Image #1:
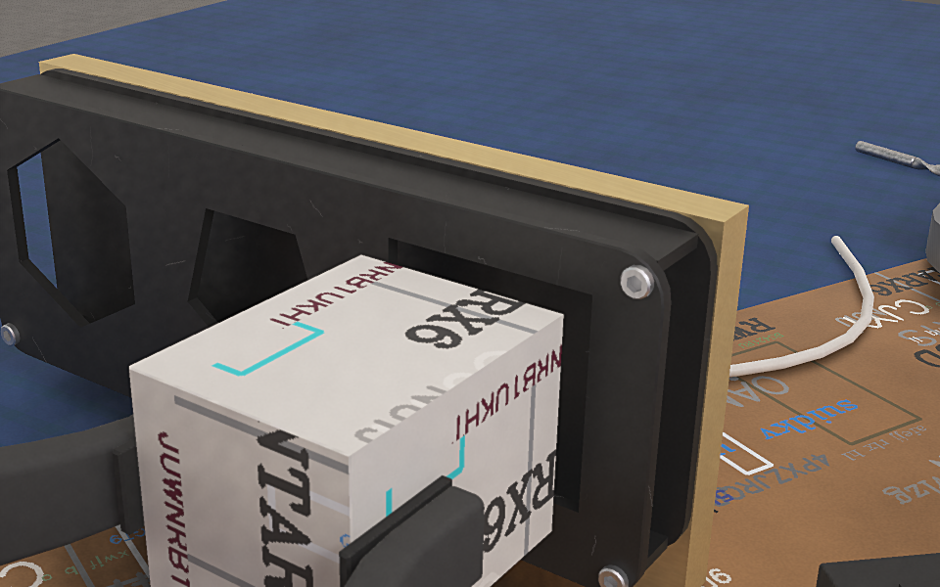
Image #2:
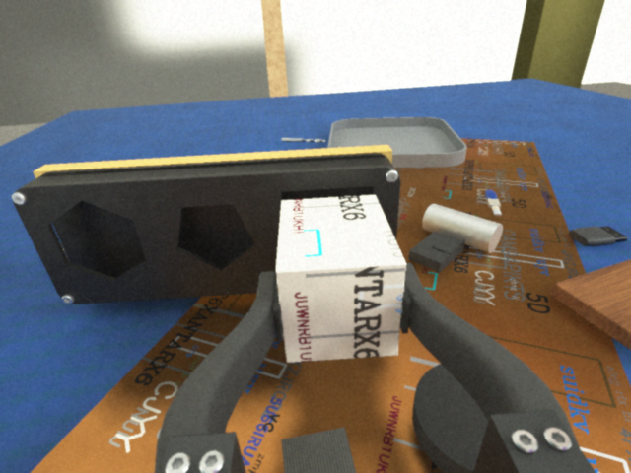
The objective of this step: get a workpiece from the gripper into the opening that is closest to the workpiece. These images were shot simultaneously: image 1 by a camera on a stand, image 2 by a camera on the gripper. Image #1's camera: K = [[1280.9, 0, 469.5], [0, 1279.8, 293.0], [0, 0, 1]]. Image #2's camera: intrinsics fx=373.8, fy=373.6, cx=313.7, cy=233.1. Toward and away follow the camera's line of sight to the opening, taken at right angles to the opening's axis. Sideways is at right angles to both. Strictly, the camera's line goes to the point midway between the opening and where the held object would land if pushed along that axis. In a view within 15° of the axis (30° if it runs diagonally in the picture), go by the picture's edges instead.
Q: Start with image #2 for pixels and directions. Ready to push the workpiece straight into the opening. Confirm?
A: Yes. It's lined up and straight, so slide it straight in.
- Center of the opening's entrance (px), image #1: [482, 373]
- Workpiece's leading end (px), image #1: [456, 391]
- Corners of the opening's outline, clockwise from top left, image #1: [388, 237], [592, 295], [578, 512], [389, 440]
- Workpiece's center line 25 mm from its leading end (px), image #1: [381, 440]
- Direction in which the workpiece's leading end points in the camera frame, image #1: [0.57, -0.33, 0.76]
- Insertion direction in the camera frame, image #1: [0.57, -0.33, 0.76]
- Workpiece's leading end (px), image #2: [329, 237]
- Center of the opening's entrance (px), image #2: [328, 229]
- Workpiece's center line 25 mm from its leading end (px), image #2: [333, 263]
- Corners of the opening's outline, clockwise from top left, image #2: [280, 191], [373, 186], [370, 262], [288, 267]
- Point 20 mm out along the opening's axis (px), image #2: [331, 247]
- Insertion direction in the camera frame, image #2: [-0.04, -0.50, 0.87]
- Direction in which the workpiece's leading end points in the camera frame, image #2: [-0.04, -0.50, 0.87]
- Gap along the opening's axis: 9.7 mm
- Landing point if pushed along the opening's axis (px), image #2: [328, 229]
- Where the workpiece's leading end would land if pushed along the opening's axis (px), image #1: [482, 373]
